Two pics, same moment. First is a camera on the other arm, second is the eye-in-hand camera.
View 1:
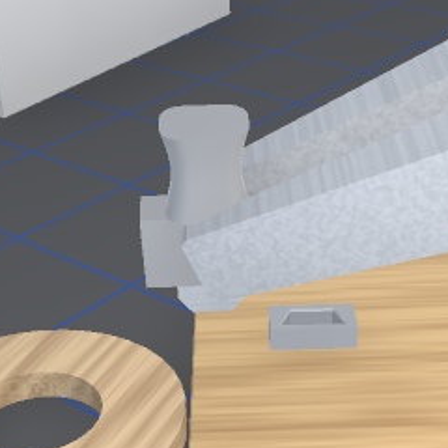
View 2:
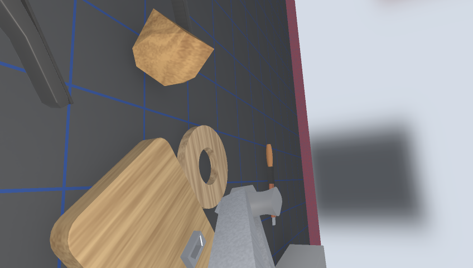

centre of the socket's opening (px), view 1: (312,316)
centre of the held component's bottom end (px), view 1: (212,306)
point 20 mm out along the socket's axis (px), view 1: (314,213)
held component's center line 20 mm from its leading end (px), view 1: (207,202)
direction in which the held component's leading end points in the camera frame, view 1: [0.01, 0.72, 0.69]
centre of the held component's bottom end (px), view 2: (217,208)
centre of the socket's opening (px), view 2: (197,249)
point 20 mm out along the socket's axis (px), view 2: (233,251)
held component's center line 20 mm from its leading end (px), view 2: (251,204)
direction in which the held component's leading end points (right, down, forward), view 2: [-0.85, 0.23, 0.47]
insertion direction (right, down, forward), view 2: [-0.90, 0.13, 0.41]
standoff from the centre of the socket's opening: 8 mm
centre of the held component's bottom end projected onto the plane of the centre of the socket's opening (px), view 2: (203,208)
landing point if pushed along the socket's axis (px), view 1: (214,349)
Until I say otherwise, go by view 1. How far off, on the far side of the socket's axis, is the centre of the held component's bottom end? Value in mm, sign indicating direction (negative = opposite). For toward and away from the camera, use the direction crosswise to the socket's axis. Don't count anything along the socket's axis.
-10
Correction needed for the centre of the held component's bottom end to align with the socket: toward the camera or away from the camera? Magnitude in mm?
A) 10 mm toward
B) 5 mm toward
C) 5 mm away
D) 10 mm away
D
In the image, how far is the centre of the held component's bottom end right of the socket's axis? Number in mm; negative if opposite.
-17
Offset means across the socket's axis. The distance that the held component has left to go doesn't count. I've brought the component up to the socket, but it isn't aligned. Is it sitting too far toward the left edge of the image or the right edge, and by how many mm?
The left edge, 17 mm
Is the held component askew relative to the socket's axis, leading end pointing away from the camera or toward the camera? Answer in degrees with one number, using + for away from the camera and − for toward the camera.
+8
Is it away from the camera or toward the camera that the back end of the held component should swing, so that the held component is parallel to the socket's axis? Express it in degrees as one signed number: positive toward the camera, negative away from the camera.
-8
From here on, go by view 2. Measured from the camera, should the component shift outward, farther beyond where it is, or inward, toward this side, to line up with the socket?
Inward
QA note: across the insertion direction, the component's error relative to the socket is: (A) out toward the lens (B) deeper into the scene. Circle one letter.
B
